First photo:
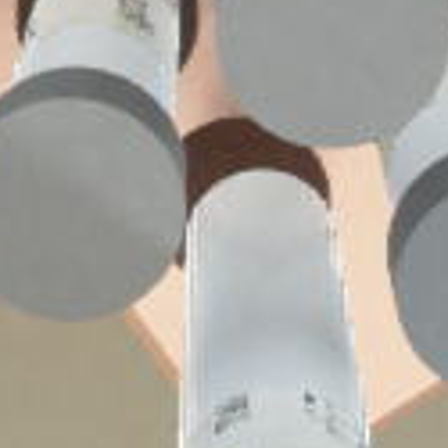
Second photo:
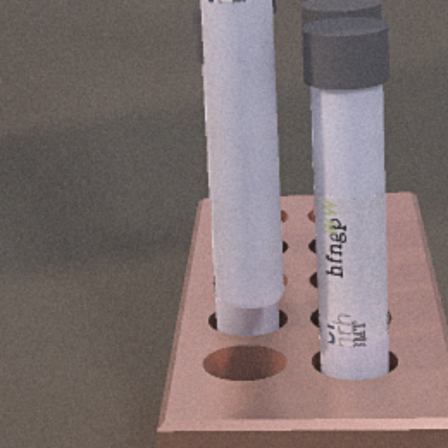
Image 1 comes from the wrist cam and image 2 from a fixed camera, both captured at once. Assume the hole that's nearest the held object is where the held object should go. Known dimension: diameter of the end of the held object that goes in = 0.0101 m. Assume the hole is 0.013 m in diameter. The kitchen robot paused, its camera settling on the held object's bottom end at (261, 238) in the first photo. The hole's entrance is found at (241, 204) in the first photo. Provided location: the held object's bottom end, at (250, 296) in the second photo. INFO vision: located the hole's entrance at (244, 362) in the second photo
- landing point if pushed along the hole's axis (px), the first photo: (258, 197)
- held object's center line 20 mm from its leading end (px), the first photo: (267, 328)
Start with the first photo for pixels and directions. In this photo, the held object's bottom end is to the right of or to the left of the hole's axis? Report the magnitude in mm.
1.3 mm right
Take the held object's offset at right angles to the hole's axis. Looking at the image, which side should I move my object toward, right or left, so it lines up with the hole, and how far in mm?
Left, 1.3 mm
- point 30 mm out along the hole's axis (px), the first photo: (245, 333)
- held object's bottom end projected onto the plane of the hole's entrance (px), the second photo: (253, 363)
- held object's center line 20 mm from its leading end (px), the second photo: (244, 170)
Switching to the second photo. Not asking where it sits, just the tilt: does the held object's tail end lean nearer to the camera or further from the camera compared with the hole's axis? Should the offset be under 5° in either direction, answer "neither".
neither
